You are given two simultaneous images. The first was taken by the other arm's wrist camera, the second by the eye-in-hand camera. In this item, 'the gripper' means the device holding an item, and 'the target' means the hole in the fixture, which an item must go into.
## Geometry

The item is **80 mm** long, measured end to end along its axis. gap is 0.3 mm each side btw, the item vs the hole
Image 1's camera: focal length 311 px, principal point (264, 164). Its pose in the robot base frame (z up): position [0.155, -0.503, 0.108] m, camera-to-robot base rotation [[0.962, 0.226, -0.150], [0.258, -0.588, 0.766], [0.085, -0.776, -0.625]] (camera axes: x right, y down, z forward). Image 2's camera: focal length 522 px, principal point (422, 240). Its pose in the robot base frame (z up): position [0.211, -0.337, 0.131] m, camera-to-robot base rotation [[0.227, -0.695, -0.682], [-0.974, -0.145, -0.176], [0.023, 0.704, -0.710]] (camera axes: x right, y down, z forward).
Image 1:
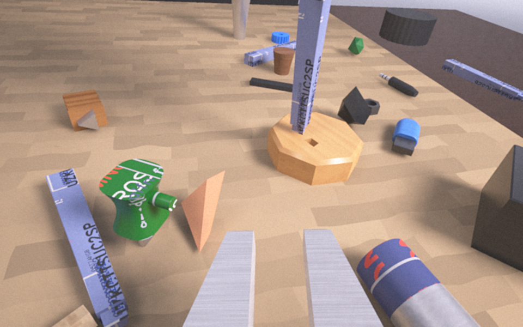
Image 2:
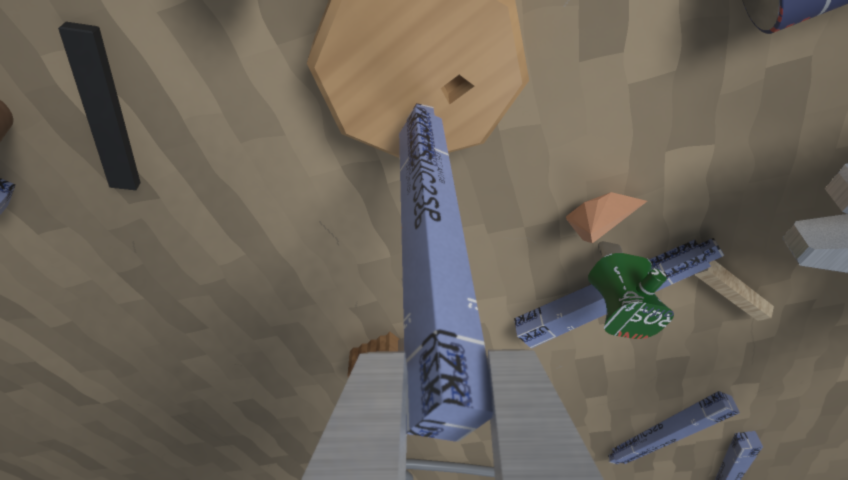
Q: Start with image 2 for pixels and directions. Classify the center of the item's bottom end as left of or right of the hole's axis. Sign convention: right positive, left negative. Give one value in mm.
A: -9.6

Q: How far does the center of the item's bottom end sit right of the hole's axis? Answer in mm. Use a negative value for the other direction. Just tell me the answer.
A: -9.6

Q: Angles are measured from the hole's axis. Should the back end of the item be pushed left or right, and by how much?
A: Left, 2°

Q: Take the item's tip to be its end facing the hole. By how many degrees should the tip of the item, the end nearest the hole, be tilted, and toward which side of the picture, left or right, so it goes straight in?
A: 2° to the right

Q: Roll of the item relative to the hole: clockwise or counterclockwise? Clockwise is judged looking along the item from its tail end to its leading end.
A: Counterclockwise

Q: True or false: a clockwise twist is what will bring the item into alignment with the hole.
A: True

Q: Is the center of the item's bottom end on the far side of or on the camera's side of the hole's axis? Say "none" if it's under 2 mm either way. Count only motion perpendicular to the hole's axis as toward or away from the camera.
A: Far side

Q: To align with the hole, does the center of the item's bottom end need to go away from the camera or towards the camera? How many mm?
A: 5.7 mm towards

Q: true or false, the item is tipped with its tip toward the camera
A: true
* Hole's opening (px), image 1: (311, 141)
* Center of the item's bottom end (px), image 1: (298, 131)
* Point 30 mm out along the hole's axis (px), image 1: (323, 90)
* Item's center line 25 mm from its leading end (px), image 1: (304, 90)
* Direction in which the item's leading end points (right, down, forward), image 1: [-0.03, 0.75, 0.66]
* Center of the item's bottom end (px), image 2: (418, 113)
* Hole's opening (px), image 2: (456, 88)
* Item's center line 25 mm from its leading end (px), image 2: (425, 179)
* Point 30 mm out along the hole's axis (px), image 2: (466, 162)
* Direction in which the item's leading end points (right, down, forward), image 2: [-0.06, -0.74, 0.67]
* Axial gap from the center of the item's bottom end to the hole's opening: 0.4 mm
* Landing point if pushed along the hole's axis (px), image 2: (418, 113)
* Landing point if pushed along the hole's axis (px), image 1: (298, 131)
